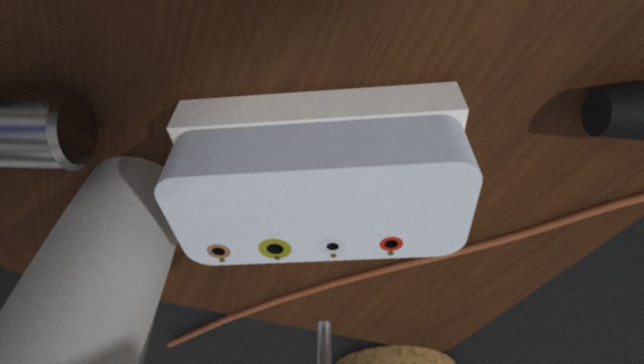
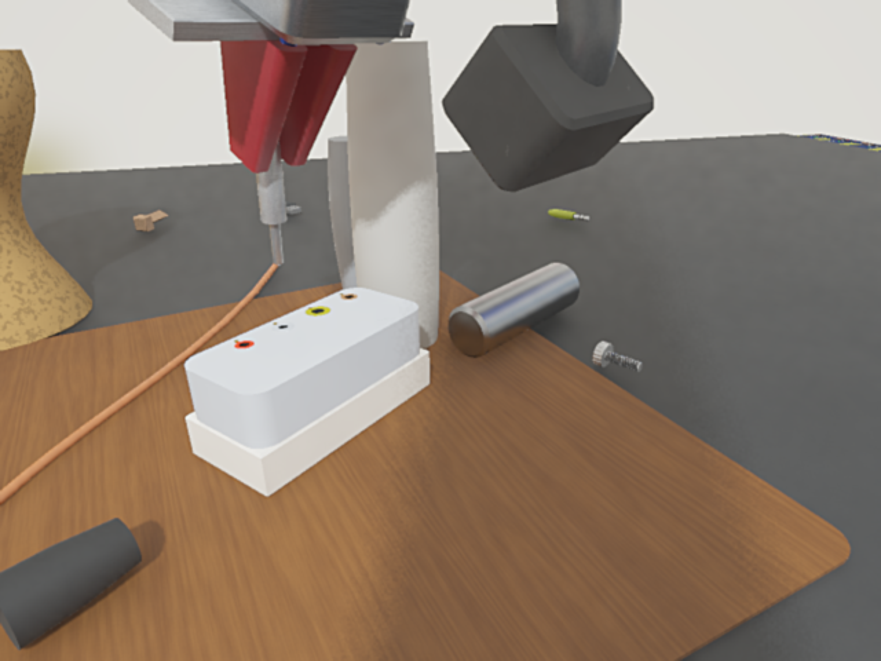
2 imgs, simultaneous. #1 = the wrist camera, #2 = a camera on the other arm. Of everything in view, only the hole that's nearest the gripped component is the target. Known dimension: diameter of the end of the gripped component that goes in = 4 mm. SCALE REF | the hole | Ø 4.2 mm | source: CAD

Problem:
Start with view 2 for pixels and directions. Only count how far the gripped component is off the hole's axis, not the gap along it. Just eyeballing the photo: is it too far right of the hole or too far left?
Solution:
It's too far right.
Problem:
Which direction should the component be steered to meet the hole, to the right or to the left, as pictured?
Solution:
It should be steered to the left.
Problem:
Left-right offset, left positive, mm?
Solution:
-1.6 mm
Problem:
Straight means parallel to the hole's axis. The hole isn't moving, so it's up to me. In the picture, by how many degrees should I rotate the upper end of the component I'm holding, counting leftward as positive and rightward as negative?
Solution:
2°
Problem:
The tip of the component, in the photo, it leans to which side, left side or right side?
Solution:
left
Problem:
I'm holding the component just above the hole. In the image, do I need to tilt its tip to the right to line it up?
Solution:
Yes
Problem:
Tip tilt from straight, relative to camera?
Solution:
4° away from the camera.
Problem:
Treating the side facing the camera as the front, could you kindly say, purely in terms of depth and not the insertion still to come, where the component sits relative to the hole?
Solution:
Behind it
